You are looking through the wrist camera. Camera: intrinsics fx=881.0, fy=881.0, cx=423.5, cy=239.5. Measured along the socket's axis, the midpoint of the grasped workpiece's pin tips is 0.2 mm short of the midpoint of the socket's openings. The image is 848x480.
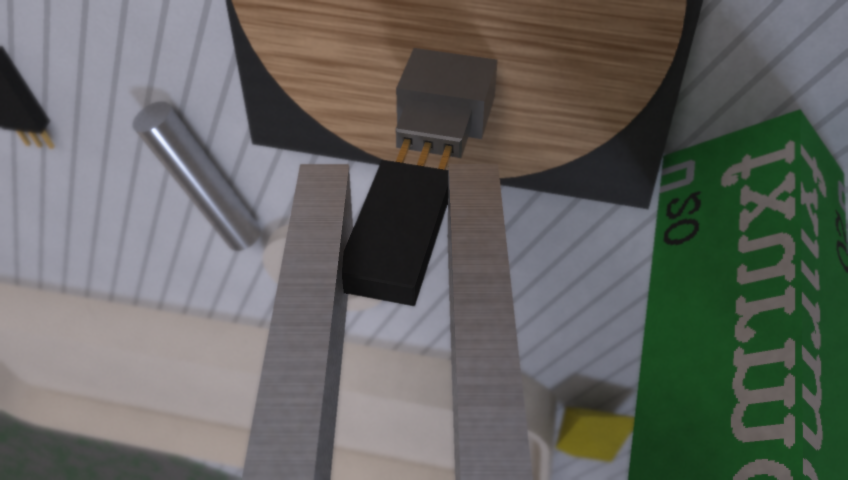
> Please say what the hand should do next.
It's lined up and straight, so guide it straight in.
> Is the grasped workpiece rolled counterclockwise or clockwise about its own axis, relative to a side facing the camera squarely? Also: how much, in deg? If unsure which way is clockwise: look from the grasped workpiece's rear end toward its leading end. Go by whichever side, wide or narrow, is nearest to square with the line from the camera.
counterclockwise, 15°
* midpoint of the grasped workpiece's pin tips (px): x=428, y=145
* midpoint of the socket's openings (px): x=428, y=144
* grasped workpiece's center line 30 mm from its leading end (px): x=379, y=278
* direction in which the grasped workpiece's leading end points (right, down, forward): [0.24, -0.71, 0.67]
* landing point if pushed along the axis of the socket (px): x=428, y=144
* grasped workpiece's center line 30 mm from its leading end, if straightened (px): x=379, y=278
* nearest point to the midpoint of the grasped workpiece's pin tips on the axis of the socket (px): x=427, y=145
